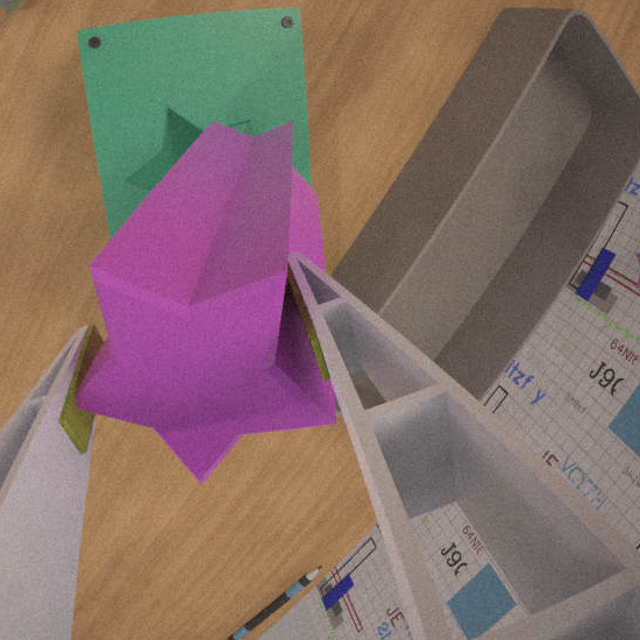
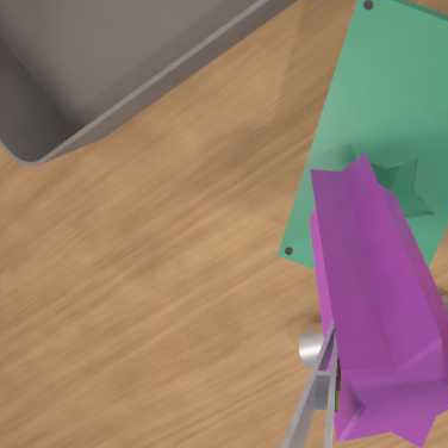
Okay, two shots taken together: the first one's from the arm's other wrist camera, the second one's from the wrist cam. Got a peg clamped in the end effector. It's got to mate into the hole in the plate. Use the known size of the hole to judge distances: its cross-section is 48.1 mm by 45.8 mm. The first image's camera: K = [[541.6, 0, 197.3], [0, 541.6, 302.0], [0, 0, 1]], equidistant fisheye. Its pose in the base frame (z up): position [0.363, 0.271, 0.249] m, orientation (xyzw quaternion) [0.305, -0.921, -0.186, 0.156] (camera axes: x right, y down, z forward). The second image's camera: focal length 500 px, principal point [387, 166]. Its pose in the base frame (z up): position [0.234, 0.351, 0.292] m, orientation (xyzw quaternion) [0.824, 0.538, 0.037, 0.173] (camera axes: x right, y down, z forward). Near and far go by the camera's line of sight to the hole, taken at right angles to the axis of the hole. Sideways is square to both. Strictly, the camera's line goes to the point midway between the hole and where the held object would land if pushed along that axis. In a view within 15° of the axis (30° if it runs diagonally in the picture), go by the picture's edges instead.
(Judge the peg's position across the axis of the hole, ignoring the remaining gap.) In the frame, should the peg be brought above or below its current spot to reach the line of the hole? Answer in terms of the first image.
Below
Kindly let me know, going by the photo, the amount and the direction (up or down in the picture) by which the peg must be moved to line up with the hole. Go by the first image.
Down, 1.6 mm
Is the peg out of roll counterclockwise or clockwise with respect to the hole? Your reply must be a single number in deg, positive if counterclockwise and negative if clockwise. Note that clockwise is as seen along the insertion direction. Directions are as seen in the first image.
15
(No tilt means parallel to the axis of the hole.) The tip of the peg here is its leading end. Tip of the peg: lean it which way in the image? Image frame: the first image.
Left
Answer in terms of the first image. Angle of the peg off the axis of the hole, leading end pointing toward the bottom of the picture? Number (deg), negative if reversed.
-2
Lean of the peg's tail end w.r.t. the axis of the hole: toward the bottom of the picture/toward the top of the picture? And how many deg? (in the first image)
down, 2°
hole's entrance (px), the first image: [197, 169]
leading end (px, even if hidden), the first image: [254, 172]
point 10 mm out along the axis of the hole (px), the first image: [202, 175]
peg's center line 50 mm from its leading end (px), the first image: [240, 220]
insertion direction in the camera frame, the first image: [-0.17, -0.44, 0.88]
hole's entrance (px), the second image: [385, 195]
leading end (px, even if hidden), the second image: [347, 192]
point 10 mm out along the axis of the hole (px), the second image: [382, 203]
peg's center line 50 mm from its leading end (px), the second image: [364, 252]
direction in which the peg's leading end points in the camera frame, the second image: [-0.20, -0.42, 0.88]
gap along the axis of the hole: 13.3 mm
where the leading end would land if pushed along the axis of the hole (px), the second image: [352, 182]
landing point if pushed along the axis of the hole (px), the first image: [244, 164]
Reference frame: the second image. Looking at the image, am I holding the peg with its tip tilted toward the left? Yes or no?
Yes
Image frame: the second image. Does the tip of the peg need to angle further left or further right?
Further right
